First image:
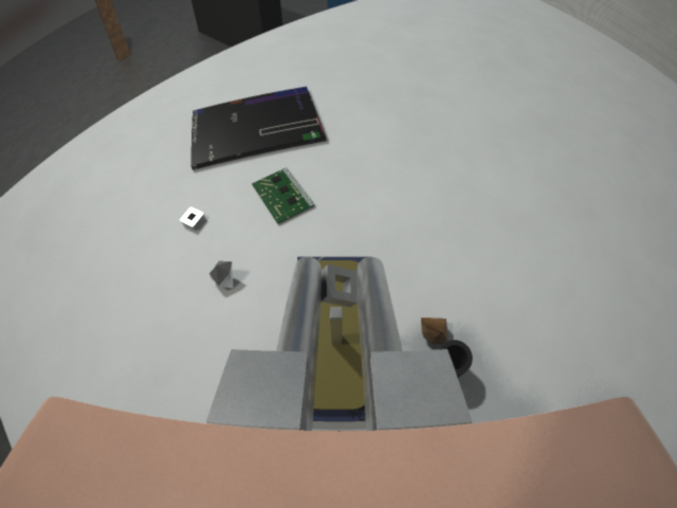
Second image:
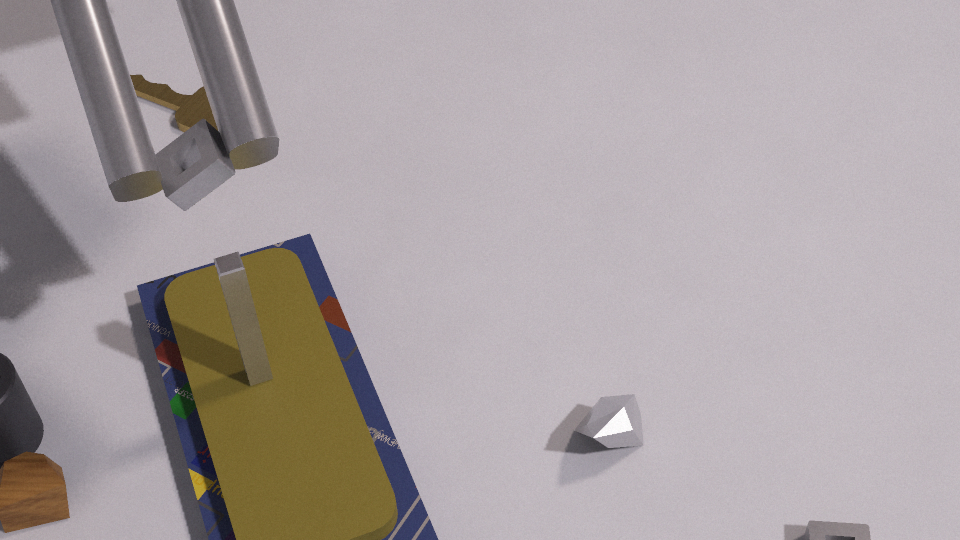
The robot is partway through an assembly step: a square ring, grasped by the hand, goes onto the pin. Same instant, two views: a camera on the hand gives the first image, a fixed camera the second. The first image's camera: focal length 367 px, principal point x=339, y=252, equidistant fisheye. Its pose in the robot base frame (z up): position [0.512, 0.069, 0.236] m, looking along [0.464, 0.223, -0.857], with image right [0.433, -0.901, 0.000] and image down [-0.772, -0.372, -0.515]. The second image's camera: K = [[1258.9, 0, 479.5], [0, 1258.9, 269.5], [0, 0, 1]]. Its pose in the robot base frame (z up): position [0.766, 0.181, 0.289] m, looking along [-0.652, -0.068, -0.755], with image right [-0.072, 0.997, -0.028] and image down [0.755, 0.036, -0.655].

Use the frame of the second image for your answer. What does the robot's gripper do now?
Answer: Tilt the square ring's upper end 28° to the right, pivoting on its leading end. Move the square ring 0.7 mm toward the viewer. Then slide it straight on.
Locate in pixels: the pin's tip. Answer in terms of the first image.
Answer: x=336, y=312
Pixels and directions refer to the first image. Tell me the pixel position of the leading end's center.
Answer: x=336, y=288
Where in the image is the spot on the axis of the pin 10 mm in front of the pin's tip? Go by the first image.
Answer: x=336, y=305
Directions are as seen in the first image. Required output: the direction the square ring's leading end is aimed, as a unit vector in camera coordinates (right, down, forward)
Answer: [-0.46, 0.43, 0.78]
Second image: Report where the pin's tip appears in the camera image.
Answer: x=228, y=262
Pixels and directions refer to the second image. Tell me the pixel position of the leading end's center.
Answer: x=203, y=172
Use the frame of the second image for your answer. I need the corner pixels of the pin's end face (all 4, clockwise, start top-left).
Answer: x=215, y=258, x=236, y=251, x=242, y=267, x=220, y=273
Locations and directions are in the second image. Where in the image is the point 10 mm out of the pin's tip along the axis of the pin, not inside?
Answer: x=221, y=234
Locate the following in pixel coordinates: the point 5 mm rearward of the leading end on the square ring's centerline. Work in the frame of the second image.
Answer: x=189, y=160
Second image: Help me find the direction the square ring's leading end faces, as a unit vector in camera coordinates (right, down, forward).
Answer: [0.47, 0.47, 0.75]
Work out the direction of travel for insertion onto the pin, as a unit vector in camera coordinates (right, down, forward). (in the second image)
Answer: [0.03, 0.65, 0.76]
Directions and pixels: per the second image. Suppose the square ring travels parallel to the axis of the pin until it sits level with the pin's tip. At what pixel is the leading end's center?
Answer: x=227, y=260
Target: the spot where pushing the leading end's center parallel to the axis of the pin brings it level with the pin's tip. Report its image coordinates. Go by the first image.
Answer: x=336, y=314
